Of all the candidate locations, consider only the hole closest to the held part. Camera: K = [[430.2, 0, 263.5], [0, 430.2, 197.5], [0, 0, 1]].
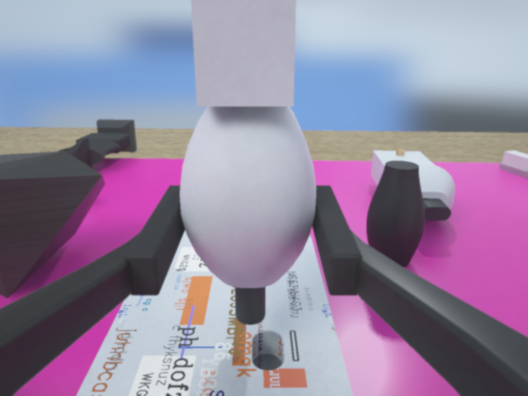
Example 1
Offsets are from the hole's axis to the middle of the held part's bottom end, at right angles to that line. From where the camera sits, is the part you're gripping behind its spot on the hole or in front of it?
Behind
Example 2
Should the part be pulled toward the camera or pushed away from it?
pulled
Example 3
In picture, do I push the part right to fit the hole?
Yes
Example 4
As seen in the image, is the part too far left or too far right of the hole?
Too far left
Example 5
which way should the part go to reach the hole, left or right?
right
